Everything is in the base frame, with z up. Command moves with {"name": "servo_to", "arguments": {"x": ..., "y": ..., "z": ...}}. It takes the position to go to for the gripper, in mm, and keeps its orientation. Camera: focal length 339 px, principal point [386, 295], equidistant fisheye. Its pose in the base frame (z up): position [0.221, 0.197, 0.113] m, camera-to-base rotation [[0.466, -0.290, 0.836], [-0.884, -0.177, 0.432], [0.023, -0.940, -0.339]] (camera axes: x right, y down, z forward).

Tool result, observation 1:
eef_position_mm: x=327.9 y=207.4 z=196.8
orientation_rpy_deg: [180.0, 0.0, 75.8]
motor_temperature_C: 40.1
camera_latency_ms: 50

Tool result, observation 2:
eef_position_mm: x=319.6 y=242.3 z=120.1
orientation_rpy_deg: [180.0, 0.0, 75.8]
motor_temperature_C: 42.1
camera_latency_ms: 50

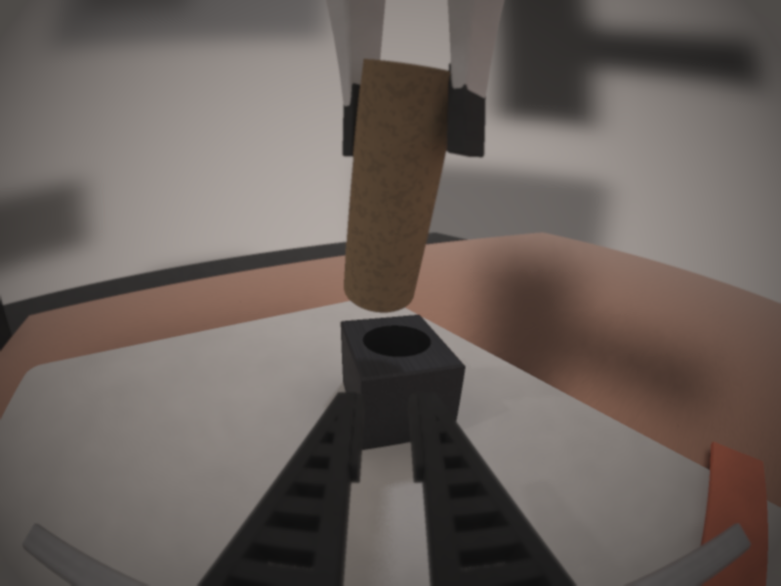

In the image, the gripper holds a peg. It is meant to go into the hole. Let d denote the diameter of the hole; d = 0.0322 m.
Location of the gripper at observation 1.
x=327.9 y=207.4 z=196.8
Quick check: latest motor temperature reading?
42.1 C
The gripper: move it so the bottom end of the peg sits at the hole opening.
{"name": "servo_to", "arguments": {"x": 332.7, "y": 239.6, "z": 91.2}}
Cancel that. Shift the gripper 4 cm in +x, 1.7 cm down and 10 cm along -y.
{"name": "servo_to", "arguments": {"x": 359.6, "y": 142.3, "z": 103.1}}
